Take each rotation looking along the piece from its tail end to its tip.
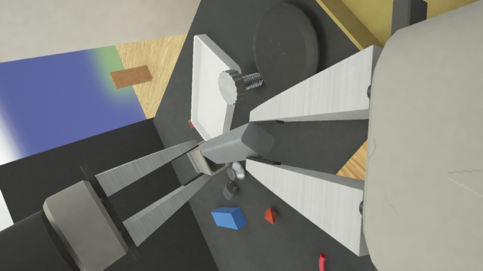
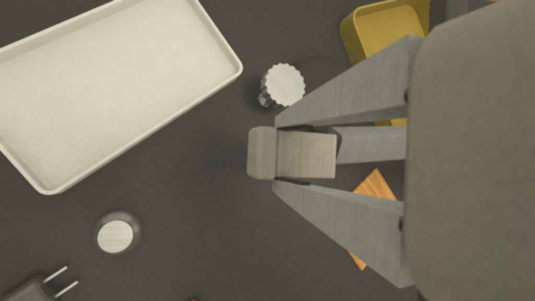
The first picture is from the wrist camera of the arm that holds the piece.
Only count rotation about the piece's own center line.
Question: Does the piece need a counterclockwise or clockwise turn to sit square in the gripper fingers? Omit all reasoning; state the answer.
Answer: Counterclockwise
